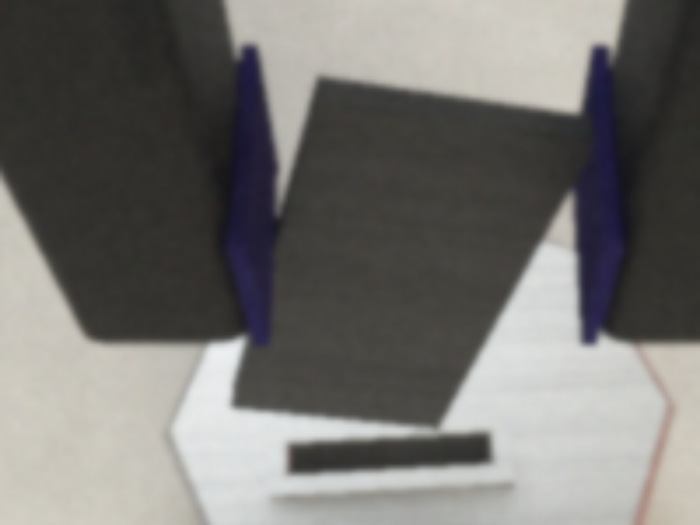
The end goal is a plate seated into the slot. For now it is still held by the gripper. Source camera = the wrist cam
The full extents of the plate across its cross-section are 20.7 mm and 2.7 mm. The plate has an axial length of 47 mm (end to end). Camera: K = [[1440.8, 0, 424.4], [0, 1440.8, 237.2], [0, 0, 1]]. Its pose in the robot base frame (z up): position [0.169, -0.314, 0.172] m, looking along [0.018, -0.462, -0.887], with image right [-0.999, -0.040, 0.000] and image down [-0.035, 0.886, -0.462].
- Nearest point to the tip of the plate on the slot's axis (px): [387, 407]

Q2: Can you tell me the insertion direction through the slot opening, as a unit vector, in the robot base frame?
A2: [0.00, 0.00, -1.00]
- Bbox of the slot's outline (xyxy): [288, 431, 492, 474]

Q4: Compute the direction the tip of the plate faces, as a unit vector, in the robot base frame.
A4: [0.23, 0.13, -0.96]
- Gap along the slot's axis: 13.4 mm
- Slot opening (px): [390, 452]
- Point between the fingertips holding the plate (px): [424, 253]

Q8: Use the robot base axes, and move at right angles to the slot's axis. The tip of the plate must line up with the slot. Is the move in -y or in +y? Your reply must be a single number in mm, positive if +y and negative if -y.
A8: -0.3
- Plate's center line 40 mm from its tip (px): [435, 167]
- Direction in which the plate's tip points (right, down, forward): [-0.24, 0.55, 0.80]
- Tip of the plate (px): [335, 408]

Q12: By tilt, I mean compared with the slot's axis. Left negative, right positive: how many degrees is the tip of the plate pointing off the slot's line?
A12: -14.5°

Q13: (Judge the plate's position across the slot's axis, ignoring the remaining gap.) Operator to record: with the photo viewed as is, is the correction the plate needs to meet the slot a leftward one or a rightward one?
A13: Rightward

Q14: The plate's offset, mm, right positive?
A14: -5.0 mm
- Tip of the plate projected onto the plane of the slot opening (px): [342, 453]

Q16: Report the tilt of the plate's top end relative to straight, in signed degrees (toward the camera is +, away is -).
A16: -5.3°

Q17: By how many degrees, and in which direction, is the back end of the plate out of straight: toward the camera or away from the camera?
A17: 5.3°, away from the camera
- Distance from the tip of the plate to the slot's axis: 5.0 mm
